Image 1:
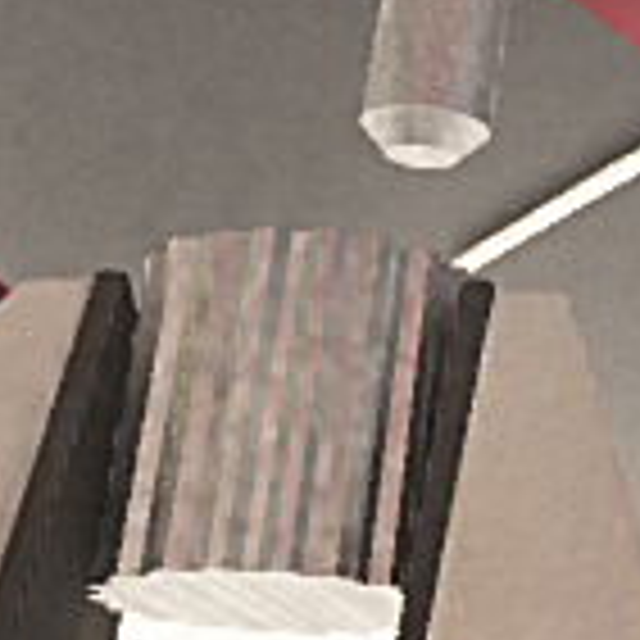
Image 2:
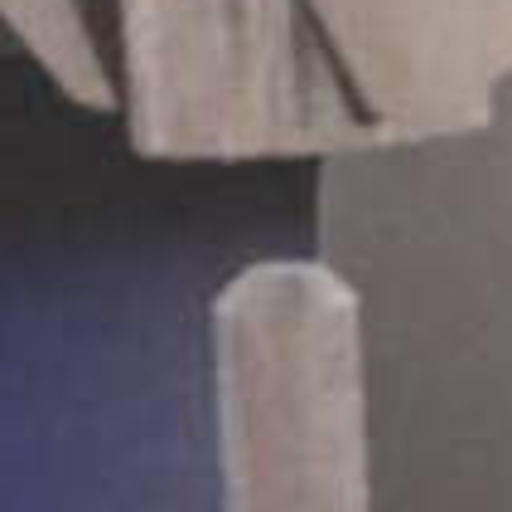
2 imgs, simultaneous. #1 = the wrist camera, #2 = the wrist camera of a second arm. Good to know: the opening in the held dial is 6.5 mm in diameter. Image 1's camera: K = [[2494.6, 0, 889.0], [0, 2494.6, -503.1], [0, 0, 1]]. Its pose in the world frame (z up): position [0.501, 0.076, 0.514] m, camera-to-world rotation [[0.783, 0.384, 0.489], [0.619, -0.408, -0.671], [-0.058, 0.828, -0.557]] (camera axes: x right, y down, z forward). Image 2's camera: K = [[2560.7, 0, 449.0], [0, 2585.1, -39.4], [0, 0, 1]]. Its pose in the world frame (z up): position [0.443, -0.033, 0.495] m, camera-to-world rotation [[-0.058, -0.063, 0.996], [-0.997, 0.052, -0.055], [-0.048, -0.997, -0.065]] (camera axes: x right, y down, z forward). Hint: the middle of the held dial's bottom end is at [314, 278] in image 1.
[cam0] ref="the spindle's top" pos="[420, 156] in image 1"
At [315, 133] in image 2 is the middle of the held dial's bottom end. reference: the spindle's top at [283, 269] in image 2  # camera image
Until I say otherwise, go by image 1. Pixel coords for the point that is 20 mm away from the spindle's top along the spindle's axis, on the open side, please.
[346, 602]
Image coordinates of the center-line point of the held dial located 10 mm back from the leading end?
[281, 504]
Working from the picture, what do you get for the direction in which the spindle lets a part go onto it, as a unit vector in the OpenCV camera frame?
[0.06, -0.83, 0.56]
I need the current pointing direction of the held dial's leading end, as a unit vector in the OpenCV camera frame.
[0.02, -0.83, 0.56]
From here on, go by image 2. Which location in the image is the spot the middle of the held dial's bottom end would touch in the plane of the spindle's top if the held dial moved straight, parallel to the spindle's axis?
[322, 282]
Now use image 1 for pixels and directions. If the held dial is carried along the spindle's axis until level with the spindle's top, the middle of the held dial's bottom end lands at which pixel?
[339, 146]
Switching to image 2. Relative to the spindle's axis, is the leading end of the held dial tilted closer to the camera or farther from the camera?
Closer
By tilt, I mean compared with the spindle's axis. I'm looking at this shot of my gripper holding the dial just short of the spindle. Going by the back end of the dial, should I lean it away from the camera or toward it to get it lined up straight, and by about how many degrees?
Toward the camera, 2°
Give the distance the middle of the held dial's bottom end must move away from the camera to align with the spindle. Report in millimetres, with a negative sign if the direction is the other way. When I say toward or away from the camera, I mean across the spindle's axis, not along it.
3.5
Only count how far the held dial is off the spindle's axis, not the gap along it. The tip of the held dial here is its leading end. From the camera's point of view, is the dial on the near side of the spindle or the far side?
The near side.
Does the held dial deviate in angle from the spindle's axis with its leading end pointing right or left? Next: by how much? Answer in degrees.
Right, 1°
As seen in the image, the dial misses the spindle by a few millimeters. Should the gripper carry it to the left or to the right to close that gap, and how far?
To the left, 1.7 mm
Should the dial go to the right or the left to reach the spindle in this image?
The left
